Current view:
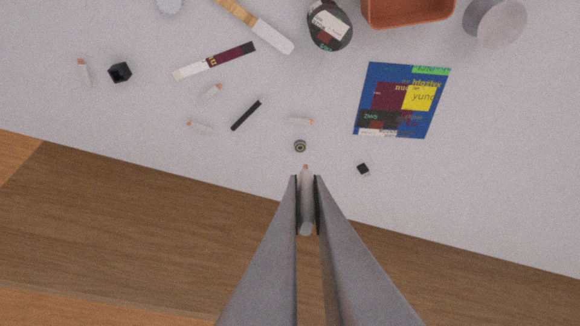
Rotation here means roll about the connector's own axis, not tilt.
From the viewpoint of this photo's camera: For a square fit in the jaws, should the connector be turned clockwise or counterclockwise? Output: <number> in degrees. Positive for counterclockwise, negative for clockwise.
11
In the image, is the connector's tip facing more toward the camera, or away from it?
Away
